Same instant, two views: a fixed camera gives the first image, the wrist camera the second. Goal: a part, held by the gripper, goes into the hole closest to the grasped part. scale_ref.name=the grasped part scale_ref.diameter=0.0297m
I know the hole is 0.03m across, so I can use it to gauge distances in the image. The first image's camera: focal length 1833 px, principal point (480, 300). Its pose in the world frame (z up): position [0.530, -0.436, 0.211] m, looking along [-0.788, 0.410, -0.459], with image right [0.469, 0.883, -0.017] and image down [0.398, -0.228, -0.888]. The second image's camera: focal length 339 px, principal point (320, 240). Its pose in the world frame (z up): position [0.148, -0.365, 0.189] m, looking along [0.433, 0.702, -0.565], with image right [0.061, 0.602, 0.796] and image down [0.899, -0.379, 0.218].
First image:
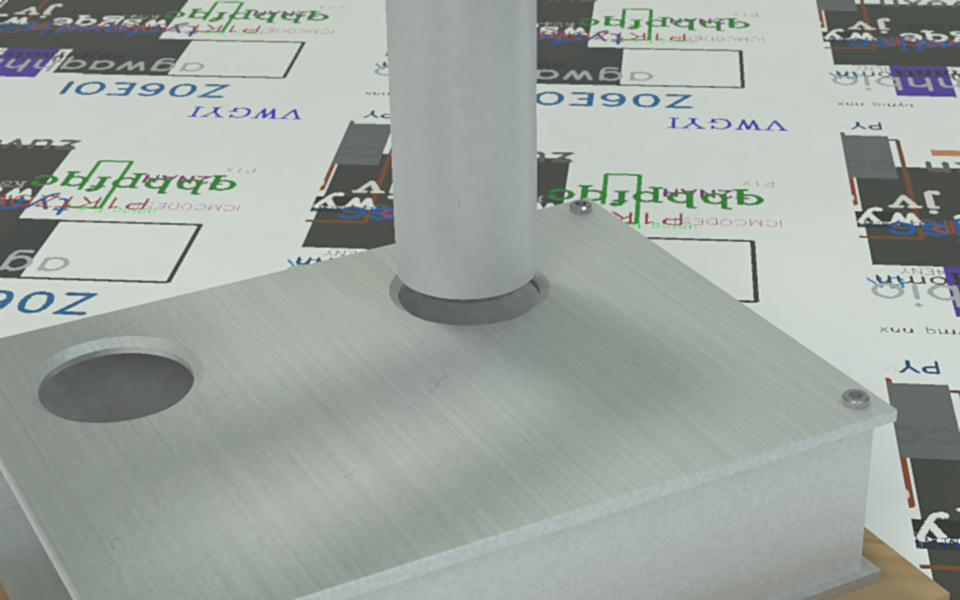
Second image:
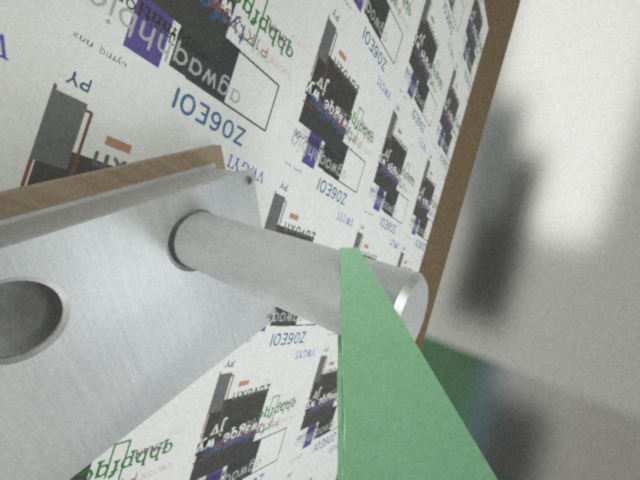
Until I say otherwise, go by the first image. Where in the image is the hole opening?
(469, 287)

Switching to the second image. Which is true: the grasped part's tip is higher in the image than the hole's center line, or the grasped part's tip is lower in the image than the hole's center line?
higher

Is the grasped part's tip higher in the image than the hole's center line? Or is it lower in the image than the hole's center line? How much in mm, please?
higher, 1 mm

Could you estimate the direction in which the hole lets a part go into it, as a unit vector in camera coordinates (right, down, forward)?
[-0.80, -0.22, 0.56]

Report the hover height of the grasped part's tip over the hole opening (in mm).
2 mm

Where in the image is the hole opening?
(196, 240)

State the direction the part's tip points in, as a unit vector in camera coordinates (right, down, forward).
[-0.80, -0.22, 0.56]

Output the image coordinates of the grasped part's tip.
(198, 239)

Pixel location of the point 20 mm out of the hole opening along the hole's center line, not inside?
(220, 249)

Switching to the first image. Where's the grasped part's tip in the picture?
(466, 275)

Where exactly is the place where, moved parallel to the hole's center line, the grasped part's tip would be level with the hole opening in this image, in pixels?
(467, 285)

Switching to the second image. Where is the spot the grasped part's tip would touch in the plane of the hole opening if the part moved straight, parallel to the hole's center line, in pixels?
(196, 238)

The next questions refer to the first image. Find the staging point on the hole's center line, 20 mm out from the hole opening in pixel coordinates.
(467, 201)

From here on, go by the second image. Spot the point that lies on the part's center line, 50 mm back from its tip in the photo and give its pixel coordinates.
(266, 264)

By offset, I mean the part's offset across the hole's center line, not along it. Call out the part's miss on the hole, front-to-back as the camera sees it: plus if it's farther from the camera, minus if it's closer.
-1 mm

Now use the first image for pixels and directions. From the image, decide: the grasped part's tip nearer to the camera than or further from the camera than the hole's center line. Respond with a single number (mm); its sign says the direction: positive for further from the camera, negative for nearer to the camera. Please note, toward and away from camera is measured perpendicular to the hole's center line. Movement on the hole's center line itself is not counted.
1

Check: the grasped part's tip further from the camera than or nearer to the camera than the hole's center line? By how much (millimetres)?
further, 1 mm
